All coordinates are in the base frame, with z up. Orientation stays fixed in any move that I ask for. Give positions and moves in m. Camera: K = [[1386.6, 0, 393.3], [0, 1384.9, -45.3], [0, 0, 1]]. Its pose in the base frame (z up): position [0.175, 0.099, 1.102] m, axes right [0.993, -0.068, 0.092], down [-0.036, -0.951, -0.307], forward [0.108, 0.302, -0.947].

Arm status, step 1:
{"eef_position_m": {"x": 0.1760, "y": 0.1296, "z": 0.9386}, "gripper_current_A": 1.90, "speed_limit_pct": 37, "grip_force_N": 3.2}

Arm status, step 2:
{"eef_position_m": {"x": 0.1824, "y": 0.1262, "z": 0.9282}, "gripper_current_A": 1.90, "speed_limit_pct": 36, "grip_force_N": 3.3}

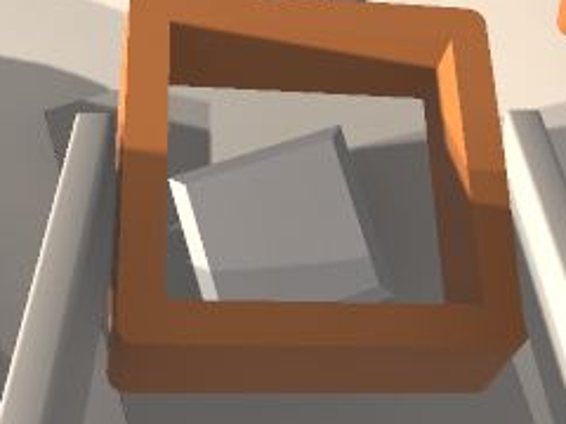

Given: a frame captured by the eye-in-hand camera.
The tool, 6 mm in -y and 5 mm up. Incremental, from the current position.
{"x": 0.0000, "y": -0.0060, "z": 0.0050}

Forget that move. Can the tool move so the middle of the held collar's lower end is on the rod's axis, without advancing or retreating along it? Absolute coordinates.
{"x": 0.1805, "y": 0.1256, "z": 0.9282}
